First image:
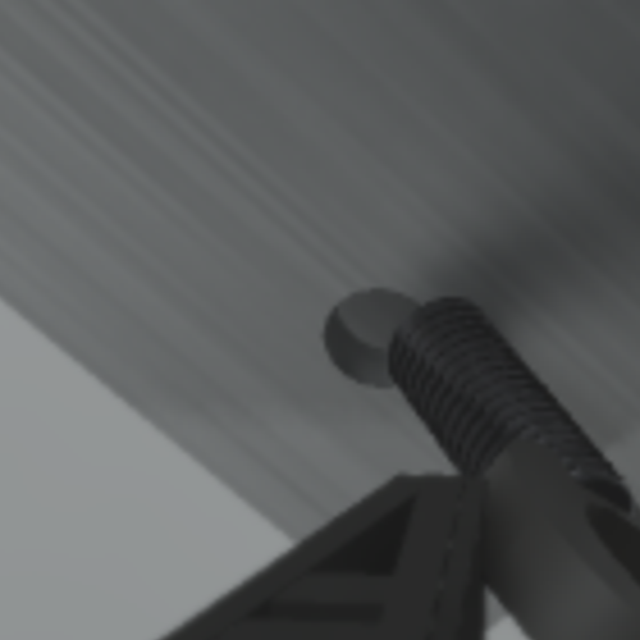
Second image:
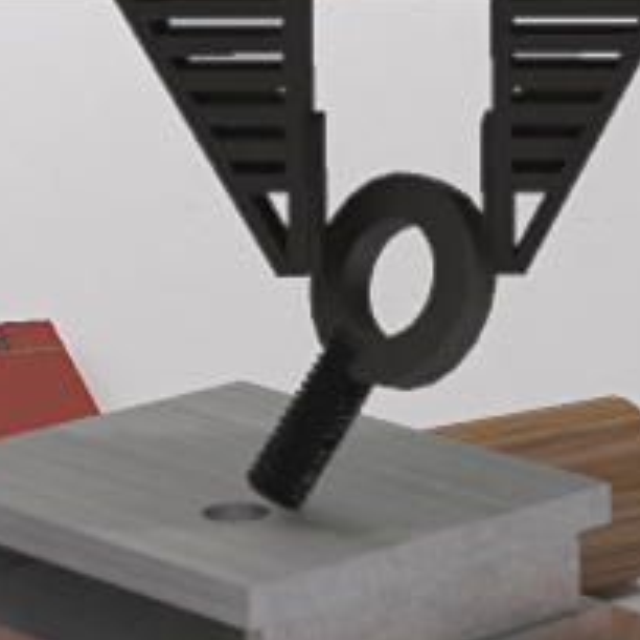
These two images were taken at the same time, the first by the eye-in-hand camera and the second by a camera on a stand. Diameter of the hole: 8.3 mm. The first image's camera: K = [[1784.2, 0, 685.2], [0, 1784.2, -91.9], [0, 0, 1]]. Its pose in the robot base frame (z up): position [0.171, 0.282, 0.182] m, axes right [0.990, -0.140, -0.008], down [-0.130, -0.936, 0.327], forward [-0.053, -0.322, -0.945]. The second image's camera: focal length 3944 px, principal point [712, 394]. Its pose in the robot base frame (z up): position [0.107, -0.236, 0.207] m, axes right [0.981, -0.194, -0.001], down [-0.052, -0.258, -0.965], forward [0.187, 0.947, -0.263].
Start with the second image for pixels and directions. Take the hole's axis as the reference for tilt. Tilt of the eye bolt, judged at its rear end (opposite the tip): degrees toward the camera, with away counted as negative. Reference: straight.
6°
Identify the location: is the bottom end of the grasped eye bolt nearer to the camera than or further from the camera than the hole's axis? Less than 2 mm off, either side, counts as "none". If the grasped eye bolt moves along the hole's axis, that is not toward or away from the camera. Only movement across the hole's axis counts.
none
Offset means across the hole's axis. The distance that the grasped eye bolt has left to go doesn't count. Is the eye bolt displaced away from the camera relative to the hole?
Yes
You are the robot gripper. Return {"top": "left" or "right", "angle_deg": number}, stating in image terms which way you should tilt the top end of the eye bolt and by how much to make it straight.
{"top": "left", "angle_deg": 31}
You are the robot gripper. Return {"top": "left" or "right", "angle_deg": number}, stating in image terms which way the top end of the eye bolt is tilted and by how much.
{"top": "right", "angle_deg": 31}
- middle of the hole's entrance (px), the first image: [380, 338]
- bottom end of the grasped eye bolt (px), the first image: [436, 343]
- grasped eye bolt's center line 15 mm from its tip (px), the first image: [530, 465]
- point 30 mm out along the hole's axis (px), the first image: [290, 635]
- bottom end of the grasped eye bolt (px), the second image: [272, 492]
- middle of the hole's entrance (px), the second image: [236, 512]
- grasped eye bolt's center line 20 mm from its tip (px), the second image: [356, 354]
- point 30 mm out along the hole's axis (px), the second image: [228, 265]
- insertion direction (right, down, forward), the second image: [0.00, 0.96, 0.26]
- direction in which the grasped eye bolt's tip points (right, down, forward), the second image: [-0.52, 0.82, 0.24]
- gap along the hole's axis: 2.0 mm
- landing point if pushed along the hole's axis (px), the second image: [273, 509]
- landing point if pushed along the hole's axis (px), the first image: [440, 327]
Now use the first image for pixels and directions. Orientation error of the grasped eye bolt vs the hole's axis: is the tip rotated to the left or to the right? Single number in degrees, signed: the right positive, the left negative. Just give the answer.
-31
